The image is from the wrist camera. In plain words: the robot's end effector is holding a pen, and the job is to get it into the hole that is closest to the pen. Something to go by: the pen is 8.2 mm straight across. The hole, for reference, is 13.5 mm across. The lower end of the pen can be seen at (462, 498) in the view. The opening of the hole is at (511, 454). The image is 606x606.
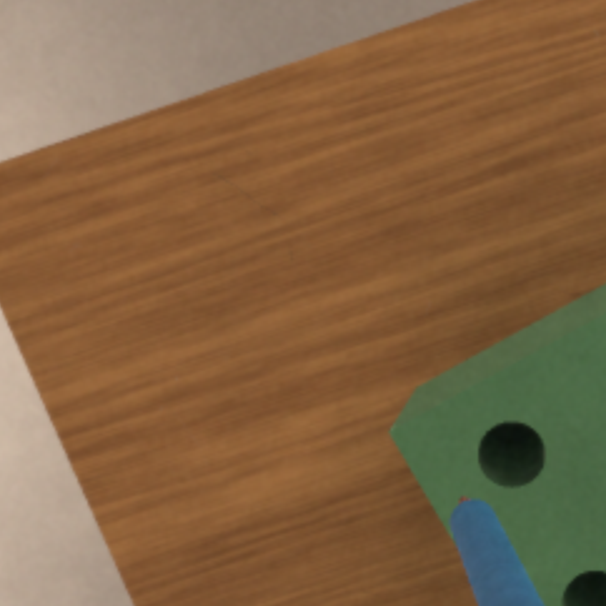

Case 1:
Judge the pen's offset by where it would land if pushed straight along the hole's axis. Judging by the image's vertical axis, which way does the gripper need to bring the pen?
Up

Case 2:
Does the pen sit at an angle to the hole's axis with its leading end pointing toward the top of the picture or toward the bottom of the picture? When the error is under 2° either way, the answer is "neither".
neither

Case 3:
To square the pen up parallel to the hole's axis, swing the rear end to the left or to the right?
Left

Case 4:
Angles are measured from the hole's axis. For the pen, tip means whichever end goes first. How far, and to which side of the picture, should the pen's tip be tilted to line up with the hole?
9° to the right

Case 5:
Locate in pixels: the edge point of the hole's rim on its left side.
(477, 455)

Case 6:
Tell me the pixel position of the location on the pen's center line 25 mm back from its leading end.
(478, 534)

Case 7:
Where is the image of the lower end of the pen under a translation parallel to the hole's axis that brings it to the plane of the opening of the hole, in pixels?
(464, 488)
